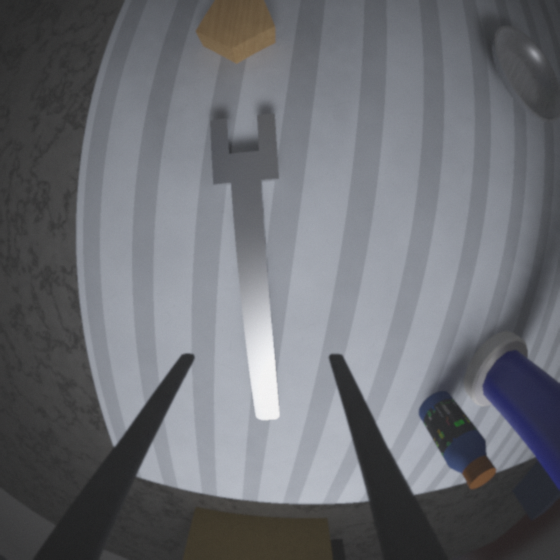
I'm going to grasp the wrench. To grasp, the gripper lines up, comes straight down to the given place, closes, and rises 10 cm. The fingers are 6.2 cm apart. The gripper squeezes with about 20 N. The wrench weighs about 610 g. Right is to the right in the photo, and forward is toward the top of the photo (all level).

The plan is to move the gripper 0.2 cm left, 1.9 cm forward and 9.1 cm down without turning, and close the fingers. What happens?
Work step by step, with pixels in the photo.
Open fingertips: [224, 273] and [307, 272]
Their height above the table: 0.8 cm
Way in: clear.
The fingers overlap it by 0.5 cm from their tips.
Width at the pads: 2.1 cm
Once gripped, the pads press on it head-on.
Weight: about 610 g
Center of mass: [253, 272], 0.0 cm horizontally from the middle of where it's gripped
The pads can hold that.
Answer: It's held firmly, and lifts cleanly.
